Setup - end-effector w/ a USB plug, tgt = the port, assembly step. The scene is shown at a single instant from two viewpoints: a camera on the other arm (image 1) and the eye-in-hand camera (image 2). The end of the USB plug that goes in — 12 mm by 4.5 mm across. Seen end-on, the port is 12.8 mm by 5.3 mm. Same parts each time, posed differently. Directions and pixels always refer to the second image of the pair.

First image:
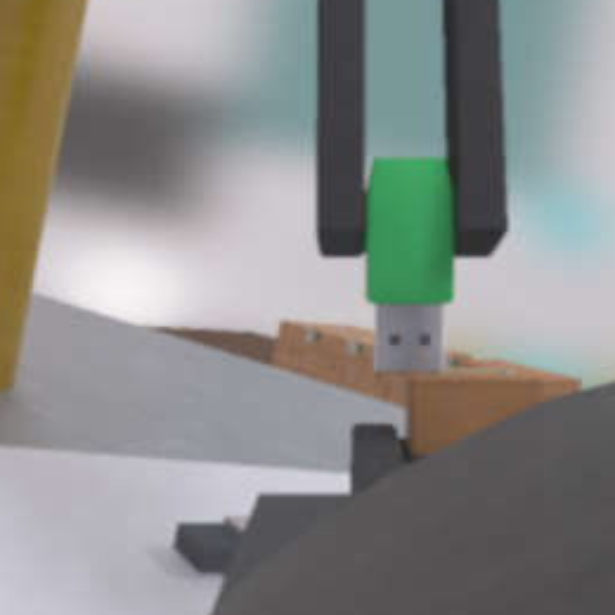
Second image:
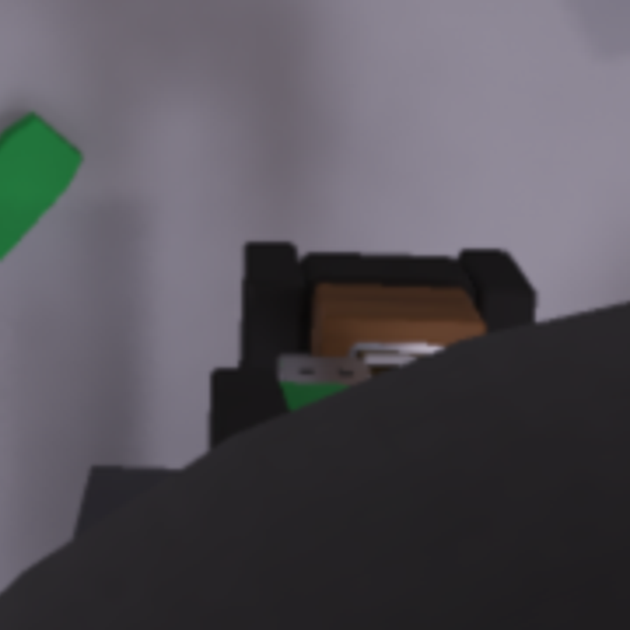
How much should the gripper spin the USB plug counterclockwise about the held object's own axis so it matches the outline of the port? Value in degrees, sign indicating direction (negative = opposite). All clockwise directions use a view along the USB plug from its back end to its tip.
0.0
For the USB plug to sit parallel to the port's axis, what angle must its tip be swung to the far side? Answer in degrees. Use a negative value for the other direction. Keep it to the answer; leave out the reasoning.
0.0

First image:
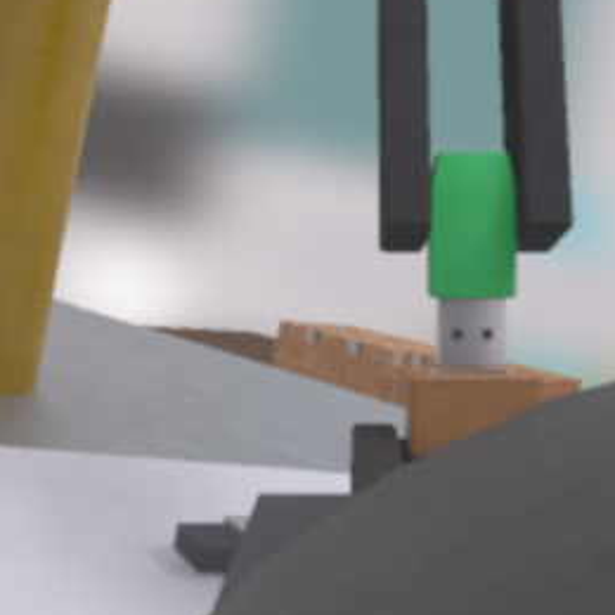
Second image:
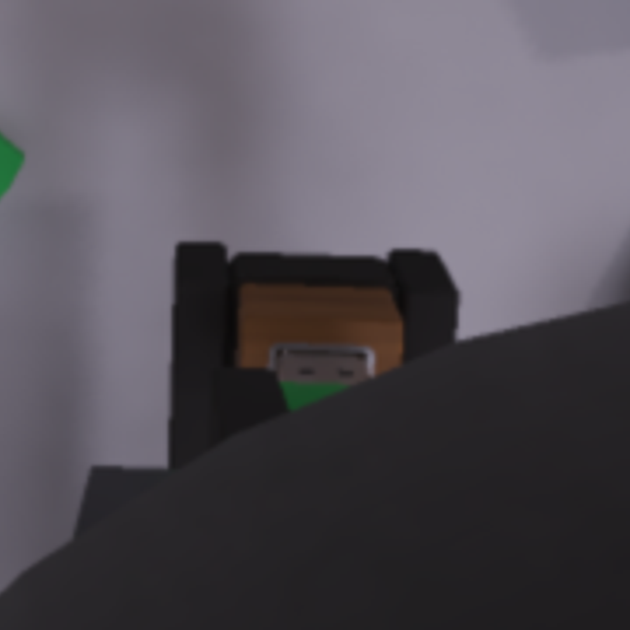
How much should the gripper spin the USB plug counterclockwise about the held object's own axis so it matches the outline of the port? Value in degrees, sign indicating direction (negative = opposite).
0.0
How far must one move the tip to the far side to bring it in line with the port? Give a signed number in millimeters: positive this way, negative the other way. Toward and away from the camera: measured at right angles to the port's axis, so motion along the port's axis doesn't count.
0
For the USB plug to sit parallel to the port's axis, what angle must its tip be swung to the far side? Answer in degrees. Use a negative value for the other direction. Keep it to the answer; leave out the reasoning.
0.0

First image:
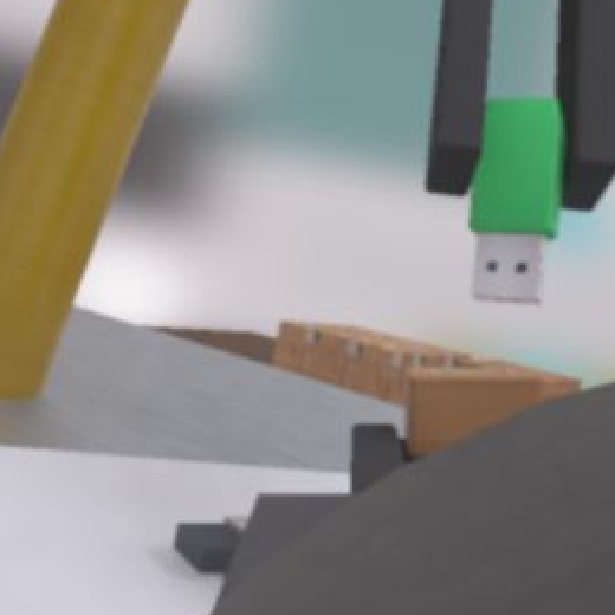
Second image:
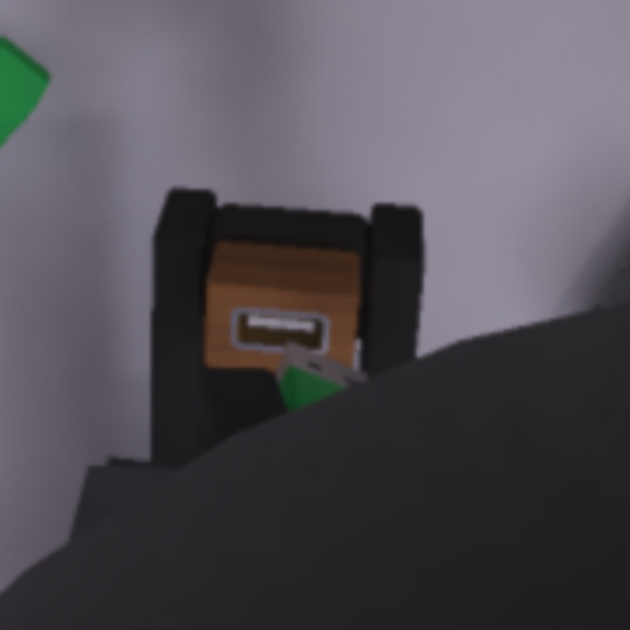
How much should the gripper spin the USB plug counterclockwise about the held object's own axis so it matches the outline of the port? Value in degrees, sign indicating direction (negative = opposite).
22.2
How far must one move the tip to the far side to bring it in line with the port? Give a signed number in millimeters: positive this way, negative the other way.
2
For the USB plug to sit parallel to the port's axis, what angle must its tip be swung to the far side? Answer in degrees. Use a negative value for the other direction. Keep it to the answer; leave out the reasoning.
-10.0
